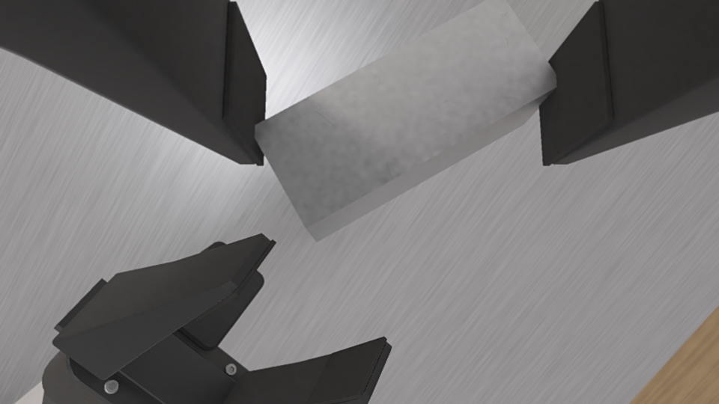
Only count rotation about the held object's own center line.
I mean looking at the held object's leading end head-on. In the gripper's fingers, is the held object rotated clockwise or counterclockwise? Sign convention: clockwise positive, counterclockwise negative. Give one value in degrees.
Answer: 30
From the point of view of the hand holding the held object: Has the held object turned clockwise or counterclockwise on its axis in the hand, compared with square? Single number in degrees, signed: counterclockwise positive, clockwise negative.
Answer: 30
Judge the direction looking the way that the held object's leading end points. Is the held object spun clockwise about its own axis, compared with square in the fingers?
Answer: No
